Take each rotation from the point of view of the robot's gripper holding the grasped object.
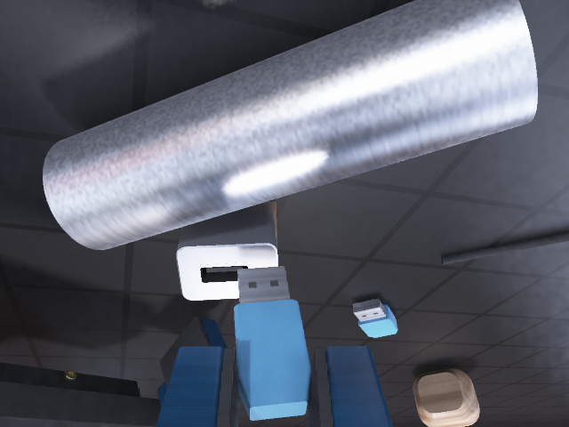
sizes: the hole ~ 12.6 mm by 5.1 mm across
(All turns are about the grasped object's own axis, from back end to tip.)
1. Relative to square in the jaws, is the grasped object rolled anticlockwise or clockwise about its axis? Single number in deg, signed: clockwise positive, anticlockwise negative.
1
